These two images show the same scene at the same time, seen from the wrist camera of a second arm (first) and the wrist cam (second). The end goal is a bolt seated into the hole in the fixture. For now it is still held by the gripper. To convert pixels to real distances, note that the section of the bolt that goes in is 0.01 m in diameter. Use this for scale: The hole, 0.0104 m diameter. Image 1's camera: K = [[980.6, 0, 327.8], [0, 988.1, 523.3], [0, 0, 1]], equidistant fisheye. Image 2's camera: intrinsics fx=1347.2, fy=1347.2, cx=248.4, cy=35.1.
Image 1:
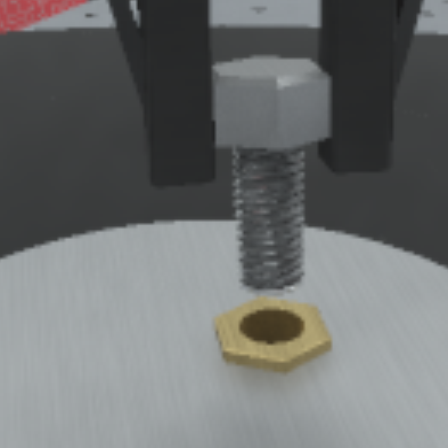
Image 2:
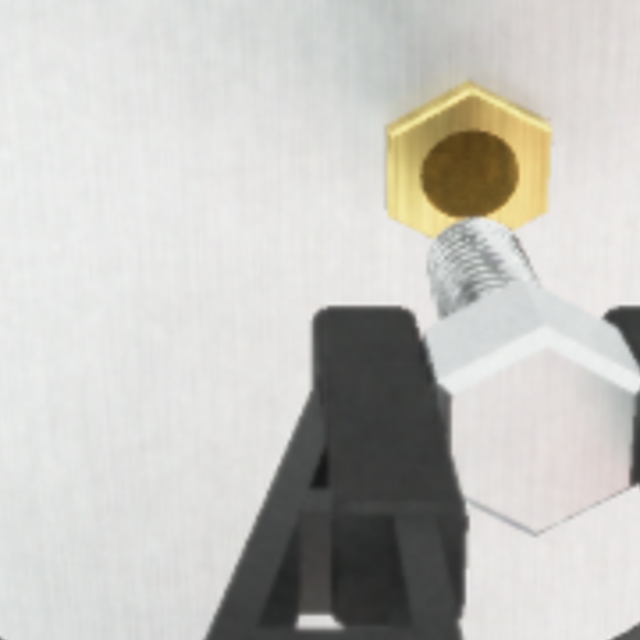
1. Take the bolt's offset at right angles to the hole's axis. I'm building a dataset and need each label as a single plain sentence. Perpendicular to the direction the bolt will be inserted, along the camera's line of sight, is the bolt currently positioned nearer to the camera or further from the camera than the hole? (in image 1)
It is positioned nearer to the camera.
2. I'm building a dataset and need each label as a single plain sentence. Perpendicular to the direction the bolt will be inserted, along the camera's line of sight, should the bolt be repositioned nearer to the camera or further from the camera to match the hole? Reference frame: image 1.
It should be repositioned further from the camera.
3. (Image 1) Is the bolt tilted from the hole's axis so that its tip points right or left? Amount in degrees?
Right, 1°
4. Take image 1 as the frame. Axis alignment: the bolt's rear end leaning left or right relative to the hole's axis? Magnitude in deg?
Left, 1°
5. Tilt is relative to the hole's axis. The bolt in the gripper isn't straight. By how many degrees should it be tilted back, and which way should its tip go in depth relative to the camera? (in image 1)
6°, tip away from the camera
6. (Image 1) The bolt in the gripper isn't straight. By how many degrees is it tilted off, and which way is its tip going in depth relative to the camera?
6°, tip toward the camera
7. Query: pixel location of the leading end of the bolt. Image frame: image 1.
[271, 282]
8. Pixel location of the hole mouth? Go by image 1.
[272, 325]
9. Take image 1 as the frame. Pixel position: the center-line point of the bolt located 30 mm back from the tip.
[266, 82]
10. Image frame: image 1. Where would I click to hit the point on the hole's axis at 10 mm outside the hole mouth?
[272, 270]
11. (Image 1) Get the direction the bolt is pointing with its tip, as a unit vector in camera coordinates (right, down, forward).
[0.00, 0.79, 0.61]
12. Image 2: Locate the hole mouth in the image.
[470, 175]
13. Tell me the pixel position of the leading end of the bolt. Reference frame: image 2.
[474, 262]
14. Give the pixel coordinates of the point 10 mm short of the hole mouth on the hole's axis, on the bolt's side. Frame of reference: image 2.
[486, 221]
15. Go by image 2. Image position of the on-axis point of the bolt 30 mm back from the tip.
[535, 424]
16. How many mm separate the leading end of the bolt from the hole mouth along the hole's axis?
10.4 mm
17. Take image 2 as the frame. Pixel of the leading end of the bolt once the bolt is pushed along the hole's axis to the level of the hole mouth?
[458, 211]
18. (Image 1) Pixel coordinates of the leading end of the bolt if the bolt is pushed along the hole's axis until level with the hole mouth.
[270, 341]
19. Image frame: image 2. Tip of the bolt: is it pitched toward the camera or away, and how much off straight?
Away, 6°
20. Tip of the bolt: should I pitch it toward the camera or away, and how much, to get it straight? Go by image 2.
Toward, 6°
